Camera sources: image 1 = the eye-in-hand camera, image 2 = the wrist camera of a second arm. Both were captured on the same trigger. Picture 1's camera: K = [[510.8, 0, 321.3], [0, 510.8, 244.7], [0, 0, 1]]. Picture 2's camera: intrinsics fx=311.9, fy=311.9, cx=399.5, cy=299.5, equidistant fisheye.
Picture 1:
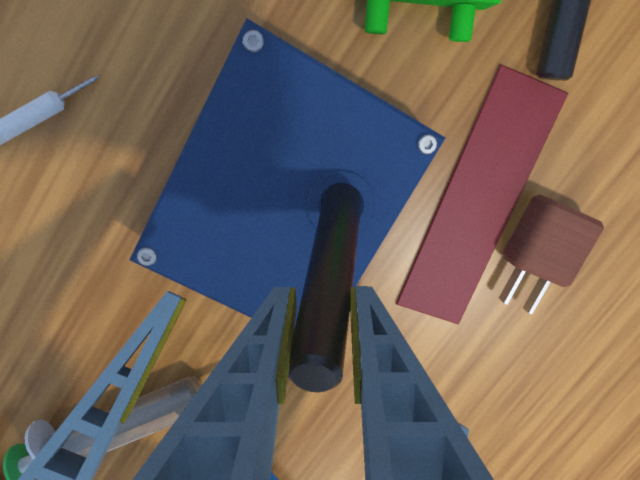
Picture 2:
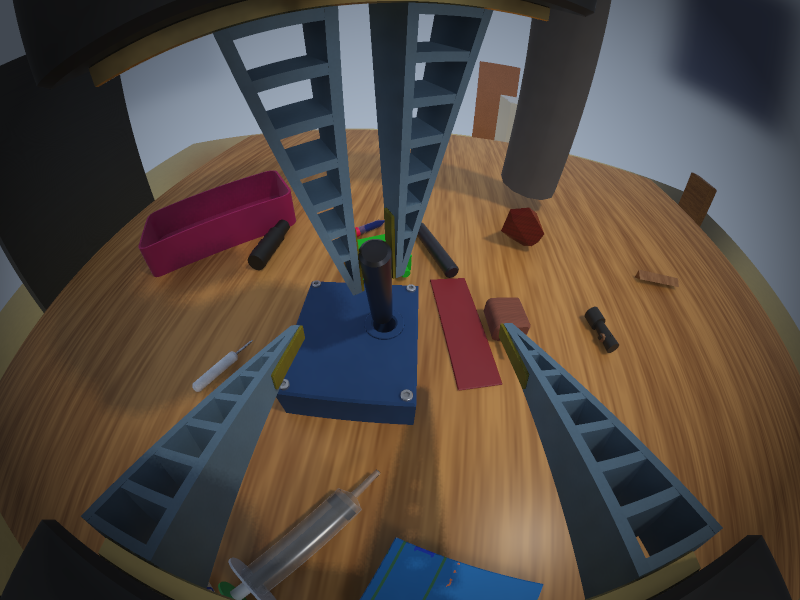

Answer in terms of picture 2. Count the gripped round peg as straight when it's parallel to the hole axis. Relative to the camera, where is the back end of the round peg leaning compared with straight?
Toward the camera
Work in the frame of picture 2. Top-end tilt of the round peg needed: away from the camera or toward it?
The top end needs tilting 23.7° away from the camera.
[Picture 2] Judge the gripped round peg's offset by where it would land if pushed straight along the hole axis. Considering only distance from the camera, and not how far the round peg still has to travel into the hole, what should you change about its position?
Move it closer to the camera
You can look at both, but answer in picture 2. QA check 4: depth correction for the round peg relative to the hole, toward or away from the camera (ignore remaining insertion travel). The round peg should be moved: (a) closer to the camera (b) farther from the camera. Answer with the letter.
a
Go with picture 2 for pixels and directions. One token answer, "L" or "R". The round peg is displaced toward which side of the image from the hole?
L
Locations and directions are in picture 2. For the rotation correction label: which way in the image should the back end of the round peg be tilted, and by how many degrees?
Right, 1.5°
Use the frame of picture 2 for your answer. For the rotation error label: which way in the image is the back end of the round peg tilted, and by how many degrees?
Left, 1.5°
